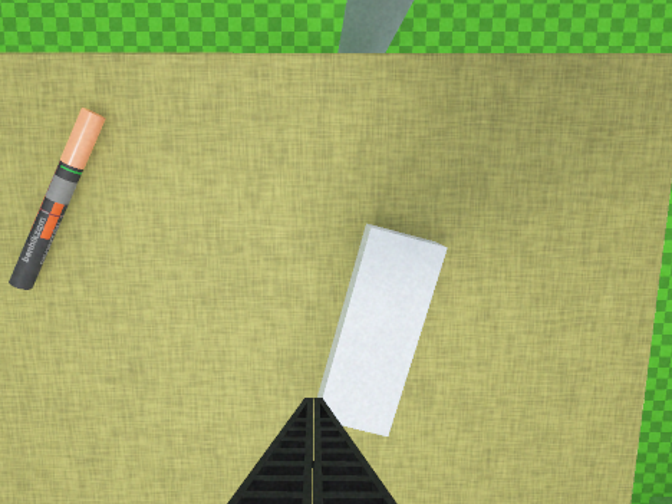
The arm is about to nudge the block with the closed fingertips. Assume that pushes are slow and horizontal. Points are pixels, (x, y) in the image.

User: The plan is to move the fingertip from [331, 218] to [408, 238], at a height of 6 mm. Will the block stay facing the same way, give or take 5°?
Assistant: No.
